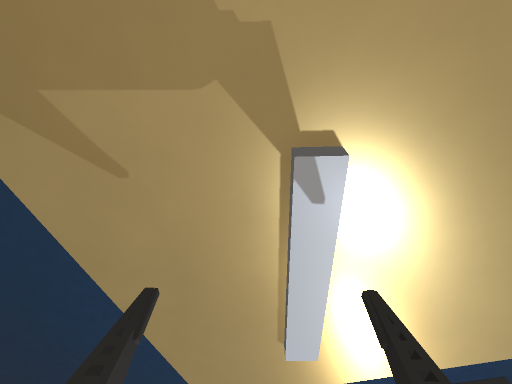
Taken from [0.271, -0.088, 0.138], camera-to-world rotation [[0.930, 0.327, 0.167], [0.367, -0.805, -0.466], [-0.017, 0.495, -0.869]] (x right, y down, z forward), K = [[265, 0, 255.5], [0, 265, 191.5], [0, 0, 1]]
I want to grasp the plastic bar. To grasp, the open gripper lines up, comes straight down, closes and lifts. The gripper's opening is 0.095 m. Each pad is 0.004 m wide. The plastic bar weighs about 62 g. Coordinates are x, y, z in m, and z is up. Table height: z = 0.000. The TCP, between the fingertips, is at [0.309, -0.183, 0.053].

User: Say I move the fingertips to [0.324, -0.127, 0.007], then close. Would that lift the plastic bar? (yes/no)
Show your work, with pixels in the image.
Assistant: Open fingertips: [236, 160] and [415, 161]
Their height above the table: 0.007 m
Way in: clear.
The fingers overlap it by 0.007 m from their tips.
Width at the pads: 0.027 m
Once gripped, the pads press on it head-on.
Weight: about 62 g
Center of mass: [307, 277], 0.087 m horizontally from the middle of where it's gripped
The pads can hold that.
Answer: yes

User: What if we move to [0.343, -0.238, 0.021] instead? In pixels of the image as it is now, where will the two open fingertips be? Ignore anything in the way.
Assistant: [208, 314] and [345, 316]
